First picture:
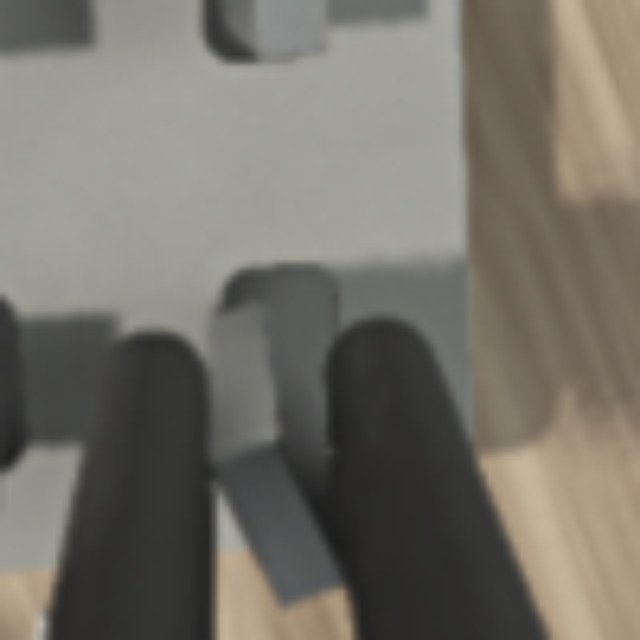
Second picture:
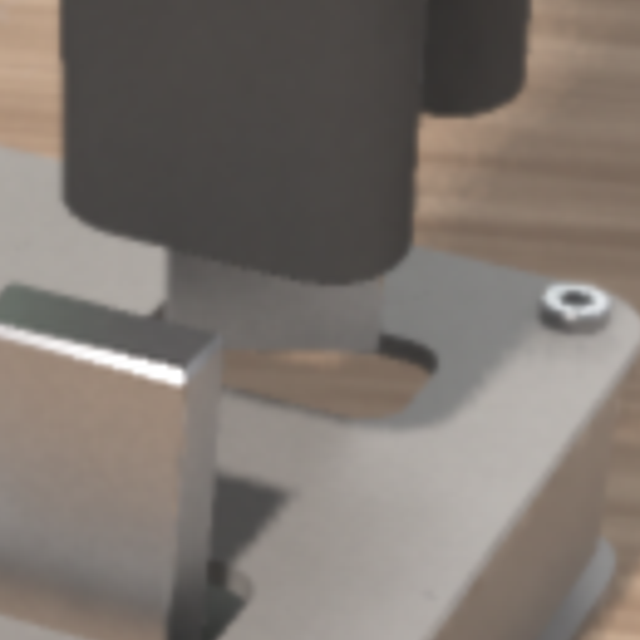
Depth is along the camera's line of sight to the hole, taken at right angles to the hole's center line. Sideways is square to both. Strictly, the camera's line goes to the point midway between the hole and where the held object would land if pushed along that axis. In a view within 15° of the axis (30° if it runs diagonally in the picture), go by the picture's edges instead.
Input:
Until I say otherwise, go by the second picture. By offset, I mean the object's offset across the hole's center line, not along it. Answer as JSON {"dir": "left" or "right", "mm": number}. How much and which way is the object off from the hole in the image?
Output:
{"dir": "left", "mm": 1}
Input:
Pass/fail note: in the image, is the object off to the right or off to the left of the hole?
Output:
Off to the left
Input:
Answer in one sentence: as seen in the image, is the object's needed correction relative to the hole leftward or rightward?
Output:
Its needed correction is rightward.
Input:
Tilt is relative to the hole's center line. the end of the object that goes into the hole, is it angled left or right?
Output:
right
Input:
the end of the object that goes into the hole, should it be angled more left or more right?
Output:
left
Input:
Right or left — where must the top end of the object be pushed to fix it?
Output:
It must be pushed to the right.
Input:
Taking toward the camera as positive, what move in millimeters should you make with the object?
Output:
-2 mm
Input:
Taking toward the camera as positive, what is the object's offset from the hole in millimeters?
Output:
2 mm
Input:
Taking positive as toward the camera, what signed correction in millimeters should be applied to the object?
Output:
-2 mm
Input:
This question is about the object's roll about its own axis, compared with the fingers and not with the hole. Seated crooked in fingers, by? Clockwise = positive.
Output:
-21°
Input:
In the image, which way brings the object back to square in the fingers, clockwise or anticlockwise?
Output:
clockwise
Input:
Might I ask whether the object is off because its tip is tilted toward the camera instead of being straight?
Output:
No
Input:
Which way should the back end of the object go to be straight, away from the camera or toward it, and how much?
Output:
Away from the camera, 7 degrees.
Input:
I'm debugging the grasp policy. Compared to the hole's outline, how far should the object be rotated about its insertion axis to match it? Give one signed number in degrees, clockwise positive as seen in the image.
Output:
21°
